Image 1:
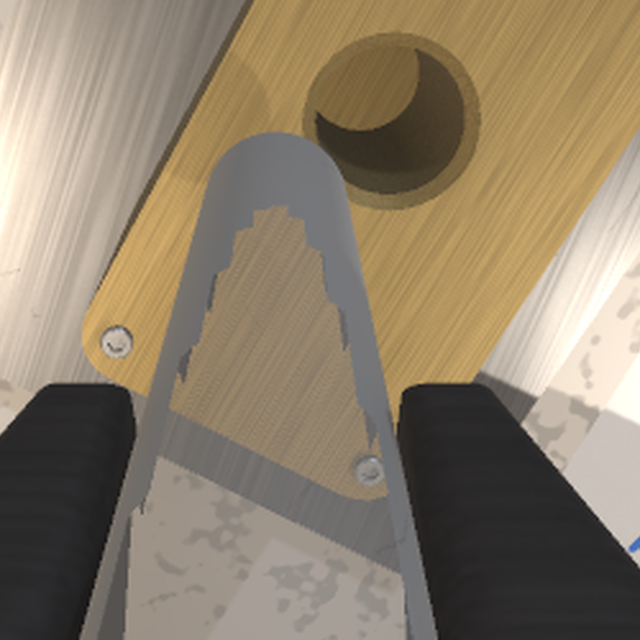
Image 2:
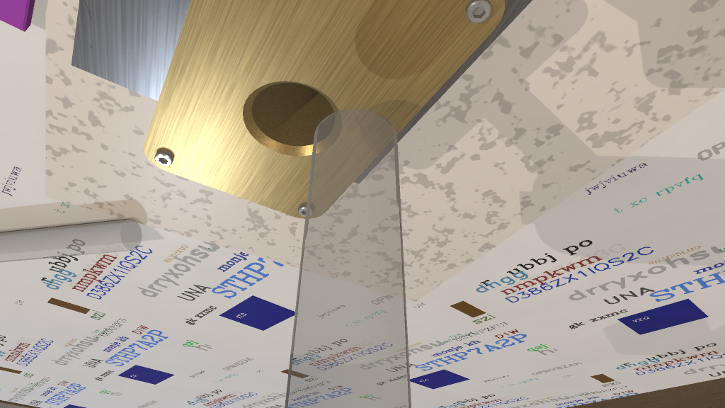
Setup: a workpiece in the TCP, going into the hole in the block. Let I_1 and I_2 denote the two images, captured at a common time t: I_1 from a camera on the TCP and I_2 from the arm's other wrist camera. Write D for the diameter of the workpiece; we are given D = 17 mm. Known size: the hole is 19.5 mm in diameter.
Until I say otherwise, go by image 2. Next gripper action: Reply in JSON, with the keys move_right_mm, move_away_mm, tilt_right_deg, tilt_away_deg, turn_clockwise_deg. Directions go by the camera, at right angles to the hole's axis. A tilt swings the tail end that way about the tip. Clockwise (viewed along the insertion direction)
{"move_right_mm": -14.0, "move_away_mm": 9.0, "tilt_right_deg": -1, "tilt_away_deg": 1, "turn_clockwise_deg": 0}
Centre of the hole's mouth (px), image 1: [391, 123]
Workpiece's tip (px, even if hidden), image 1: [276, 200]
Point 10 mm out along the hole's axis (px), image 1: [400, 137]
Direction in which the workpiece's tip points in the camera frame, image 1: [0.00, -0.33, 0.94]
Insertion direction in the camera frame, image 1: [-0.02, -0.32, 0.95]
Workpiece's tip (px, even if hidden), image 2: [355, 137]
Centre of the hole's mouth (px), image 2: [292, 121]
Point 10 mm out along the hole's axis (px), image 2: [287, 152]
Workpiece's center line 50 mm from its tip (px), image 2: [348, 387]
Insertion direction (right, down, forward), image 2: [0.03, -0.79, 0.61]
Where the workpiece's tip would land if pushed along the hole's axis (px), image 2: [357, 100]
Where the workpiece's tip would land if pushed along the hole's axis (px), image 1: [275, 178]
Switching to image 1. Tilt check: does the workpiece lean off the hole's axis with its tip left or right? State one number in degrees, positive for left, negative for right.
-1
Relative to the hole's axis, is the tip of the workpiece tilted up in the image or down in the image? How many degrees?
Up, 1 degree
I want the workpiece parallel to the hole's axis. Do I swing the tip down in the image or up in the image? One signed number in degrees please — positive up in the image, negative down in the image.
-1
